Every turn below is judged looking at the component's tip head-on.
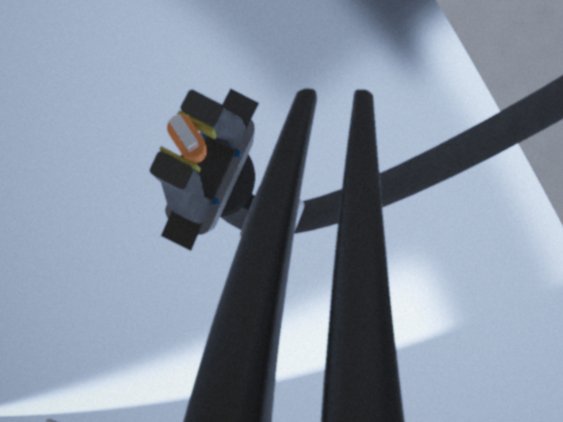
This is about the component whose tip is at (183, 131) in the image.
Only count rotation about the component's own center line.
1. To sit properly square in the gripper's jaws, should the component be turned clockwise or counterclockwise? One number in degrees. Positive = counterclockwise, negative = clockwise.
+29
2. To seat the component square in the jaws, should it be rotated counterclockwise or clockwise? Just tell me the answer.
counterclockwise
